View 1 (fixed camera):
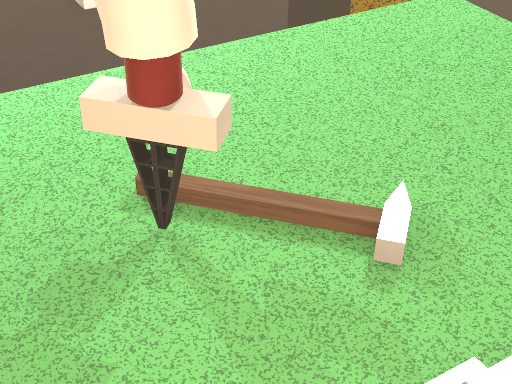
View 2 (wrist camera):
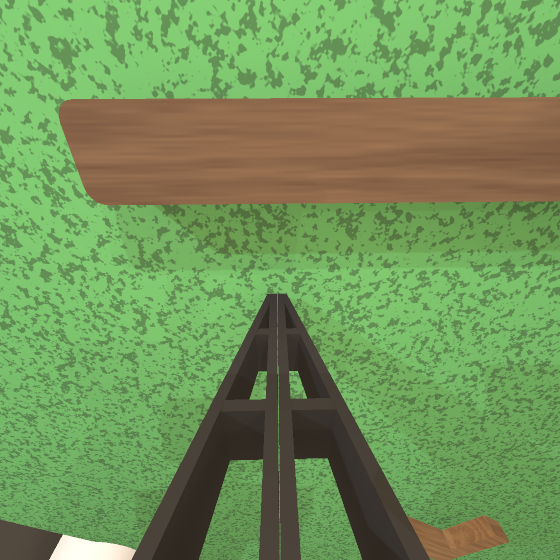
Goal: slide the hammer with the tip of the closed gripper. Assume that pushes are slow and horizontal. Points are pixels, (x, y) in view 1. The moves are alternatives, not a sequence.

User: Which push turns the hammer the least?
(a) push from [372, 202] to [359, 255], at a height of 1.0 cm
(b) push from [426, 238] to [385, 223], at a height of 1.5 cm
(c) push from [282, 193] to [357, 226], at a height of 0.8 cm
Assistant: (b)
